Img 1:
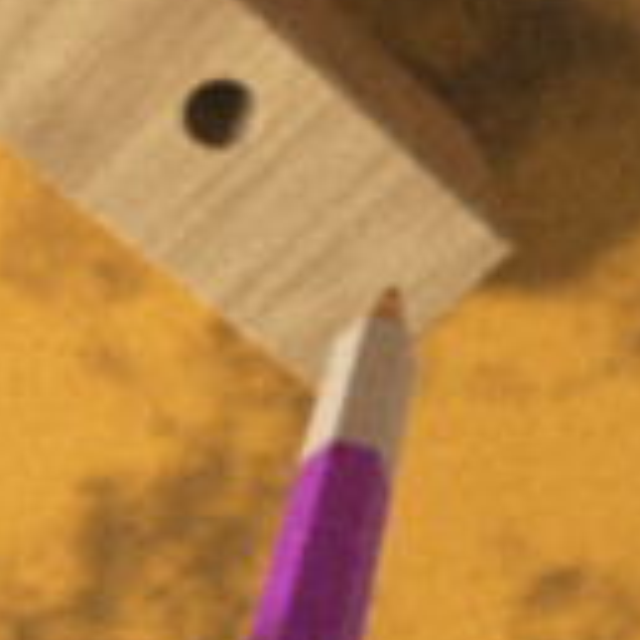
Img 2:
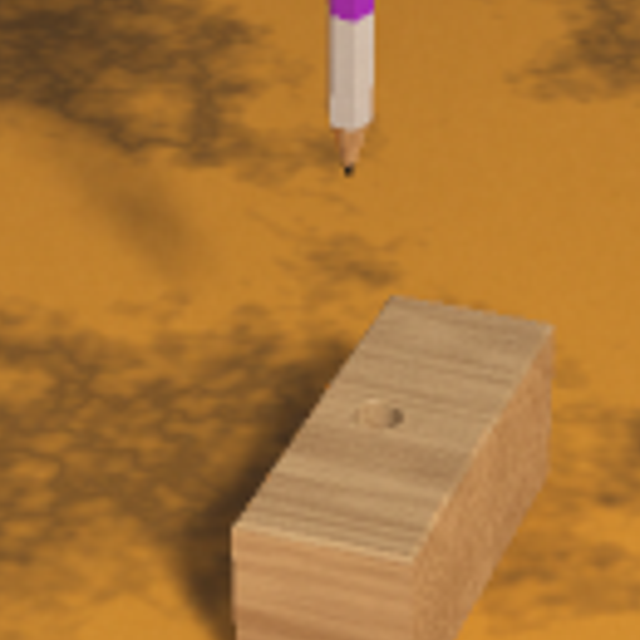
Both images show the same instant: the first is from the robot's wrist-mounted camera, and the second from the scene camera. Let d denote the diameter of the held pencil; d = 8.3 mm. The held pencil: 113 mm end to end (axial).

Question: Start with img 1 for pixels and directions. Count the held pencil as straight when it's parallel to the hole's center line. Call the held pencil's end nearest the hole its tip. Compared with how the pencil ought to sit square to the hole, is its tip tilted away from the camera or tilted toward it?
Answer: Away from the camera

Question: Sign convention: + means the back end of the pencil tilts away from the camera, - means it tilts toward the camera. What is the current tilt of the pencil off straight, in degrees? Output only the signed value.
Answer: -9
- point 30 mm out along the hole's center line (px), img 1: (243, 237)
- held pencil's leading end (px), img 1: (392, 290)
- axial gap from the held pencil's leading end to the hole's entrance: 41 mm
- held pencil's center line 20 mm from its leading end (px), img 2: (349, 90)

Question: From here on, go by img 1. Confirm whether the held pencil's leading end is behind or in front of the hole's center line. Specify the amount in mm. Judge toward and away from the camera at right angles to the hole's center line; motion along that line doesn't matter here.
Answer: 4 mm behind
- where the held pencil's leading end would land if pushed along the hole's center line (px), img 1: (341, 118)
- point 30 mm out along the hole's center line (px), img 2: (377, 269)

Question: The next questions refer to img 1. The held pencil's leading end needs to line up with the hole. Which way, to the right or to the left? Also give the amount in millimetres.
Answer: 14 mm left
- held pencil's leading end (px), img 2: (348, 176)
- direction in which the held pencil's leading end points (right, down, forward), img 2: [0.01, 0.54, 0.84]
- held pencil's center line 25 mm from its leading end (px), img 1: (364, 403)
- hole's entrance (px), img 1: (221, 115)
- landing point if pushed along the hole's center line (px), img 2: (350, 375)
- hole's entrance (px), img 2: (377, 415)

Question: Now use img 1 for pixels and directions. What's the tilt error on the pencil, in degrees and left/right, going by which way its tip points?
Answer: 13° right

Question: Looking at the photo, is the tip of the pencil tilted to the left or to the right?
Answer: To the right.
